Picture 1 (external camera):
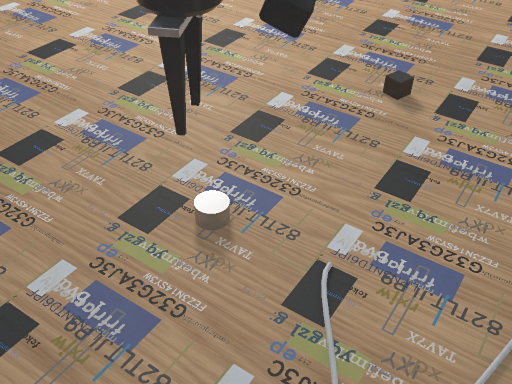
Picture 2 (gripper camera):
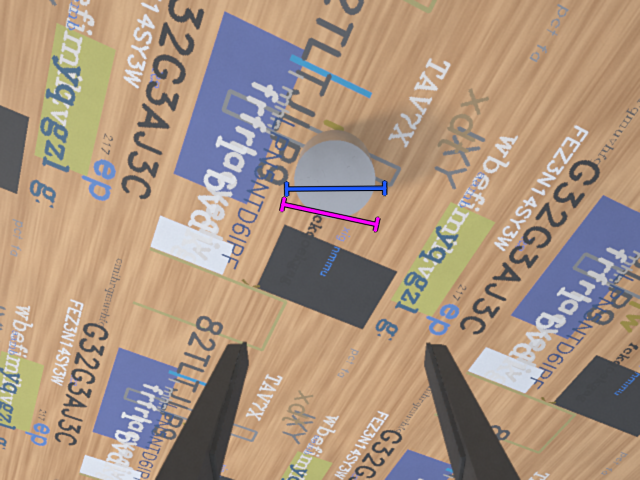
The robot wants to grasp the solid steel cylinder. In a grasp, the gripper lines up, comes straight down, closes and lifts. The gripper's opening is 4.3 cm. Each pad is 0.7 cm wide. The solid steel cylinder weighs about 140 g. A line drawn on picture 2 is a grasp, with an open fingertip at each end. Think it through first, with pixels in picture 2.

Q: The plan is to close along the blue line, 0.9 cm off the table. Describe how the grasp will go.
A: Open fingertips: [286, 189] and [384, 188]
Way in: clear.
The fingers overlap it by 1.2 cm from their tips.
Width at the pads: 3.1 cm
Once gripped, the pads press on it about 10° from head-on.
Weight: about 140 g
Center of mass: [334, 173], 0.7 cm horizontally from the middle of where it's gripped
The pads can hold that.
Answer: It's held firmly, and lifts cleanly.
